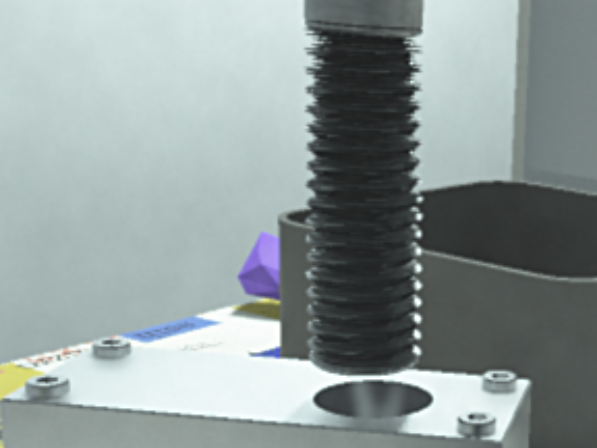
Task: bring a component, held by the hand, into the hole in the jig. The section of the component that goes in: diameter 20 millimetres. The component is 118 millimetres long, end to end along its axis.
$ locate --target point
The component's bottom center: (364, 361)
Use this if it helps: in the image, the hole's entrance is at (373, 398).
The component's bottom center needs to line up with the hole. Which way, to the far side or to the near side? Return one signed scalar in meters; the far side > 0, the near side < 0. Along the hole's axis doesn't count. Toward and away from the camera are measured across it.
-0.001
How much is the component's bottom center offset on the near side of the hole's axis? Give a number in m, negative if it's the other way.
-0.001
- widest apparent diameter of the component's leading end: 102 px
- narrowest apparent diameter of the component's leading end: 30 px
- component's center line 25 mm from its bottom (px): (364, 226)
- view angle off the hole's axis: 71°
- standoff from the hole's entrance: 0.007 m
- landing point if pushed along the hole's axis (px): (364, 395)
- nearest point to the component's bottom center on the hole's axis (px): (374, 363)
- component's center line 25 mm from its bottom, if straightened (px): (365, 226)
